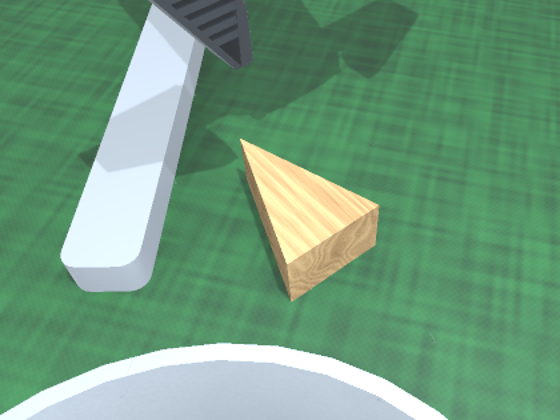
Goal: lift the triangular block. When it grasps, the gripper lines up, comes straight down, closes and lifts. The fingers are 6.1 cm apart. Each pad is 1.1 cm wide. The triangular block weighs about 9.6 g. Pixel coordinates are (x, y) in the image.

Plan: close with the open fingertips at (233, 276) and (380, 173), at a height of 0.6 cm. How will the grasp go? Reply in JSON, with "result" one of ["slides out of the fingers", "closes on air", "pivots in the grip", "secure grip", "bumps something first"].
{"result": "secure grip"}
